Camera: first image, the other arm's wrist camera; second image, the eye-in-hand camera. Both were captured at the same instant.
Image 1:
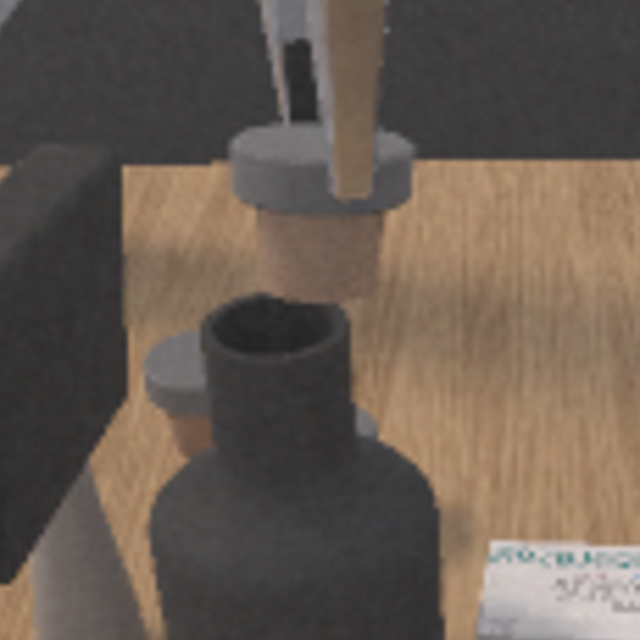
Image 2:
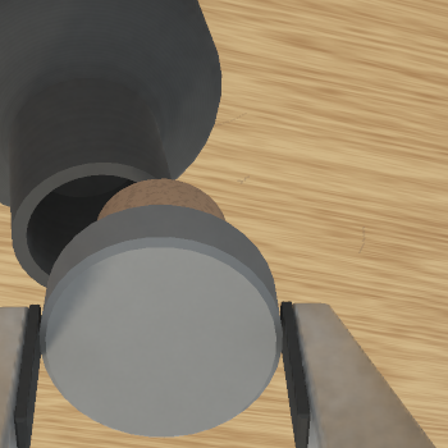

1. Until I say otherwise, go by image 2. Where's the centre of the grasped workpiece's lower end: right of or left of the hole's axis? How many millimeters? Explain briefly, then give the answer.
Leading end at [161, 237], hole at [97, 232]
Gap along the axis ≈ 12.4 mm
Pushed straight in, it lands at [151, 193]
Its miss has a component of 60.2 px right
Scale that way ≈ 5.68 px/mm
Offset = 60.2 / 5.68 = 10.6 mm
Final answer: Right, 10.6 mm
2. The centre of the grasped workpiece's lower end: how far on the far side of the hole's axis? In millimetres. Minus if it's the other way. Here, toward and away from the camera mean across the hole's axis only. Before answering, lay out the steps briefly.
Image 2: leading end at [161, 237], hole at [97, 232]
Image 1: leading end at [317, 285], hole at [274, 325]
Let g be the gap along the axis, d the offset away from image 2's camera, and s the offset to the right in image 2
s ≈ 10.6 mm
In image 2 it looks 2.4 mm out along the axis: 0.62 g + 0.78 d - 0.03 s = 2.4
In image 1 it looks 6.9 mm out along the axis: 0.88 g - 0.13 d - 0.45 s = 6.9
Solving: g = 12.3 mm, d = -6.3 mm
Final answer: -6.3
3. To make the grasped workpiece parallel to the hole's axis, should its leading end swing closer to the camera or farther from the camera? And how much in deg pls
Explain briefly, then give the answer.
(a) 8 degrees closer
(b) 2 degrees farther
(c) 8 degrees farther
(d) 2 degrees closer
Leading end at [161, 237]
20 mm back along its center line: [161, 309]
If it were straight, that would be at [180, 321]
The difference has a component of 14.0 px closer to the camera
At about 4.99 px/mm, that's 14.0 / 4.99 = 2.8 mm
Its back end leans asin(2.8 / 20) = 8° that way, so its leading end points farther from the camera
Final answer: a
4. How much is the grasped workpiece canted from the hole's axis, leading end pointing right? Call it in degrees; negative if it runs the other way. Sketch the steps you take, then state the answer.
Leading end at [161, 237]
20 mm back along its center line: [161, 309]
If it were straight, that would be at [180, 321]
The difference has a component of 16.9 px left
At about 6.71 px/mm, that's 16.9 / 6.71 = 2.5 mm
Its back end leans asin(2.5 / 20) = 7° that way, so its leading end points right
Final answer: 7
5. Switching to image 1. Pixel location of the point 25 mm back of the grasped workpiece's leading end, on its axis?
[322, 159]
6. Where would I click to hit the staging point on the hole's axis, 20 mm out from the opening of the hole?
[266, 235]
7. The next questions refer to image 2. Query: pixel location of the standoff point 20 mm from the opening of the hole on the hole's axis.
[108, 309]
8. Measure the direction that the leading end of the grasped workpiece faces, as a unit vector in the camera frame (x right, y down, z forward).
[0.01, -0.40, 0.92]
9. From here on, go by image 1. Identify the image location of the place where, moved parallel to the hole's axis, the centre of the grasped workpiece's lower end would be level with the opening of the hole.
[321, 341]
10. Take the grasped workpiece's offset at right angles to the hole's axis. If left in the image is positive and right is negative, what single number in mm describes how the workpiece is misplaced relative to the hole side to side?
-9.1 mm
